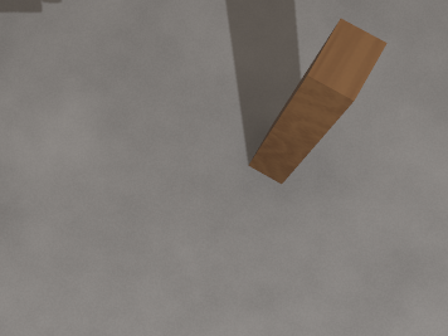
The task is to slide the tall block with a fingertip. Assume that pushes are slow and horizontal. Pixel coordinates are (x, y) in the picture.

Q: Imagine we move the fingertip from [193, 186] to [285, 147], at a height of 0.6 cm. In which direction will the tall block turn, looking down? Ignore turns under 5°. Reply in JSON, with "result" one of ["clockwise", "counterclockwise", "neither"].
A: {"result": "neither"}
